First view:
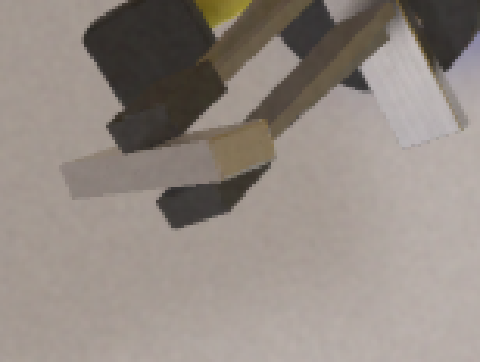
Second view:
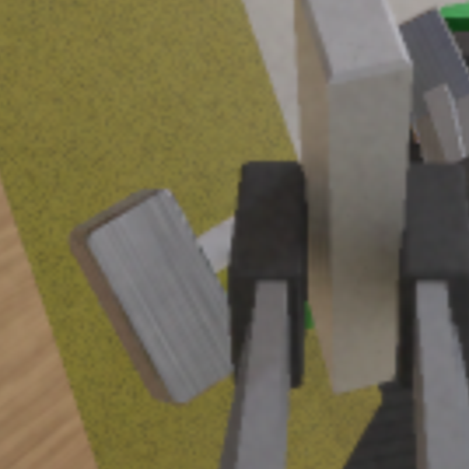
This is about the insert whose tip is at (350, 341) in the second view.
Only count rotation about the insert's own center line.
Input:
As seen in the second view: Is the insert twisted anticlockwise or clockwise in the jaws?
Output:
anticlockwise
